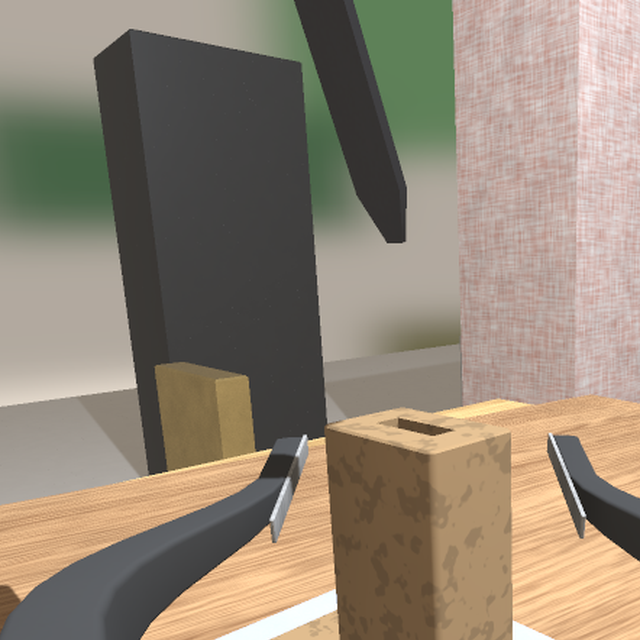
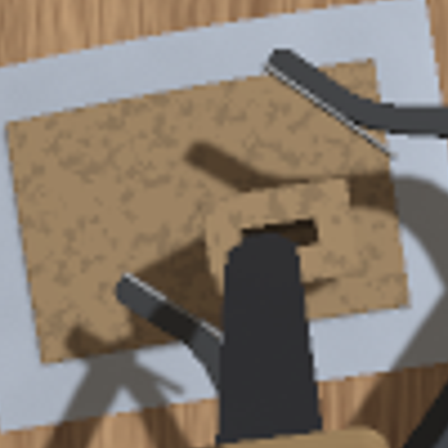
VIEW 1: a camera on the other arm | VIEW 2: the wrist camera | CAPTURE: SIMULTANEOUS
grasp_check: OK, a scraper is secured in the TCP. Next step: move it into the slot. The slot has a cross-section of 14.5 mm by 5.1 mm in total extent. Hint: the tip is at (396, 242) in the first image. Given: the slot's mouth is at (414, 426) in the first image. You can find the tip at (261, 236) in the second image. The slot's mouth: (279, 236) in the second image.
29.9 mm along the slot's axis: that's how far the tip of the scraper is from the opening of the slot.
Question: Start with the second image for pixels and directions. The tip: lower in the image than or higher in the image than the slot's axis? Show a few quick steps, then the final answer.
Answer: Tip at (261, 236), slot at (279, 236)
Gap along the axis ≈ 29.9 mm
Pushed straight in, it lands at (270, 241)
Its miss has a component of 5.1 px toward the bottom of the picture
Scale that way ≈ 5.32 px/mm
Offset = 5.1 / 5.32 = 1.0 mm
Final answer: Lower
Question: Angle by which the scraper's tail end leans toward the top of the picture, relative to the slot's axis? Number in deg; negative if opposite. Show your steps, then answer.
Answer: Tip at (261, 236)
50 mm back along its center line: (266, 366)
If it were straight, that would be at (235, 221)
The difference has a component of 146.2 px toward the bottom of the picture
At about 8.74 px/mm, that's 146.2 / 8.74 = 16.7 mm
Its tail end leans asin(16.7 / 50) = 20° that way, so its tip points toward the top of the picture
Final answer: -20
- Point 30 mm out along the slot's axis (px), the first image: (406, 241)
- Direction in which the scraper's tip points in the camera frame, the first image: [0.26, 0.85, 0.45]
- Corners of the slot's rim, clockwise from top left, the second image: (238, 229), (315, 217), (319, 244), (242, 256)
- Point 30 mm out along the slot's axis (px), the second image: (271, 230)
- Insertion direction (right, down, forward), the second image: [-0.03, -0.16, 0.99]
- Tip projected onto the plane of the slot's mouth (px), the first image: (404, 425)
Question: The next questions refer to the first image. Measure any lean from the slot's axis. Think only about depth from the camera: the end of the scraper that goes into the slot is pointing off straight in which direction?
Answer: Away from the camera
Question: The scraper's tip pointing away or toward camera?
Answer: away
